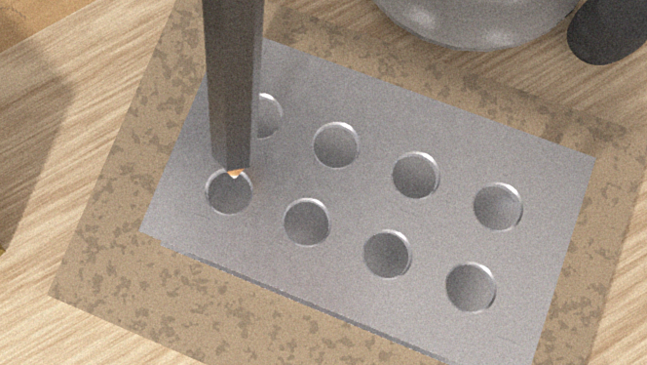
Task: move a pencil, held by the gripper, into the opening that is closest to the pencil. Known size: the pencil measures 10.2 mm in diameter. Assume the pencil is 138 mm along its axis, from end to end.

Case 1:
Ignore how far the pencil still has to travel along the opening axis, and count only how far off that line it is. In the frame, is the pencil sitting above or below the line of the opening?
Above

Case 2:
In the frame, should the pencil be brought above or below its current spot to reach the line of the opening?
Below

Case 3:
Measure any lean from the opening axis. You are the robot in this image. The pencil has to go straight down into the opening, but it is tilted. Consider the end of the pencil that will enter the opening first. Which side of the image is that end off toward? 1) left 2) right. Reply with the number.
1

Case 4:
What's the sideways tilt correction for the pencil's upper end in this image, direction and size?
Left, 2°

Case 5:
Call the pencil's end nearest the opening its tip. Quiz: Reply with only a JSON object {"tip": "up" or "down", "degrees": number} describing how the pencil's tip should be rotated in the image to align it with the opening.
{"tip": "up", "degrees": 13}

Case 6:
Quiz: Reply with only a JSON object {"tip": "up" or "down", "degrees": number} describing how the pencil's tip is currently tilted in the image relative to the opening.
{"tip": "down", "degrees": 13}

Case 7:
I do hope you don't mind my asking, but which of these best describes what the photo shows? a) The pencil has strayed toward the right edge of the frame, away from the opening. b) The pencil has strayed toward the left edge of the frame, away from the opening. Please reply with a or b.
a

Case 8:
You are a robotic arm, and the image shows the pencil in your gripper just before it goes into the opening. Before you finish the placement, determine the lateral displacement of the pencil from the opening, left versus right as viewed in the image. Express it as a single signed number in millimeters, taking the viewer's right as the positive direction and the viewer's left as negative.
+1.7 mm
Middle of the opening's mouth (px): (228,191)
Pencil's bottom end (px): (234,176)
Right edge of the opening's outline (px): (251,191)
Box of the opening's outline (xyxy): [206, 169, 251, 213]
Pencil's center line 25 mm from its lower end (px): (234,129)
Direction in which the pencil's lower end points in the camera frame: [0.03, 0.46, 0.89]
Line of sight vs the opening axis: 9 degrees
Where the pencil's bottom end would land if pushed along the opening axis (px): (235,181)
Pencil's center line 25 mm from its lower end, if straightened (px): (229,156)
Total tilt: 13 degrees
